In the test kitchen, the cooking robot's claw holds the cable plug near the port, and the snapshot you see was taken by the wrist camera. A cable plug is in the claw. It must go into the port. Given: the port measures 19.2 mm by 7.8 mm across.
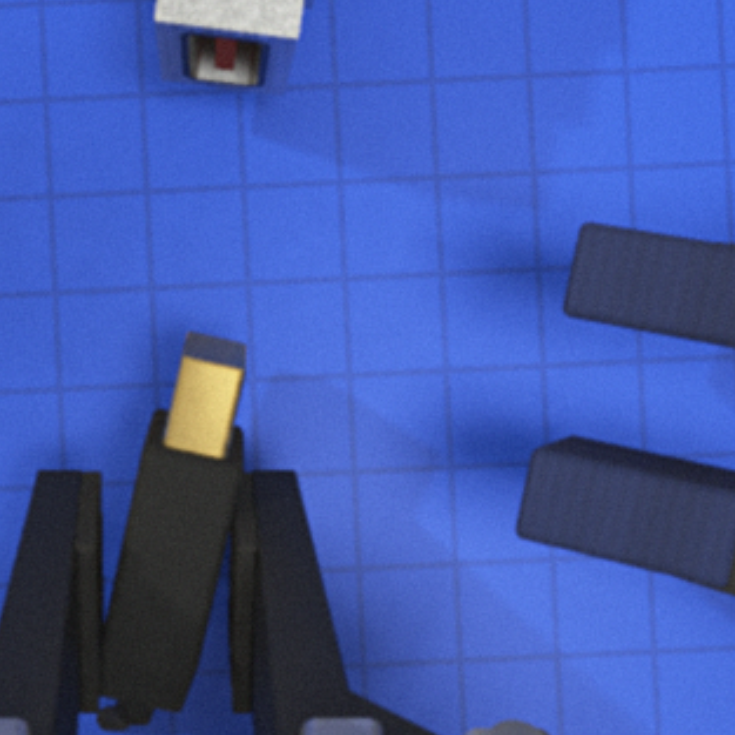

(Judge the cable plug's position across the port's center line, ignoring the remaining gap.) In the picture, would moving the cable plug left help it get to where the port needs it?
Yes
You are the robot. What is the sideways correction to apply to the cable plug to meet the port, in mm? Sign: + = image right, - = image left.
-3 mm
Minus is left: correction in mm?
-3 mm
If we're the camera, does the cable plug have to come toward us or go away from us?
toward us
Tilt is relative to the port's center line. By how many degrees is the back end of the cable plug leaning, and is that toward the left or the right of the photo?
5°, toward the left.
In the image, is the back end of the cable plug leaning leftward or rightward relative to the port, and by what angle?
Leftward, 5°
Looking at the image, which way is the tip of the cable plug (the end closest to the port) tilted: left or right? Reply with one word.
right
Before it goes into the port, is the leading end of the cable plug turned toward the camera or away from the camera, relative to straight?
toward
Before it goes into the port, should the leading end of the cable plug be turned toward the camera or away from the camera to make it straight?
away
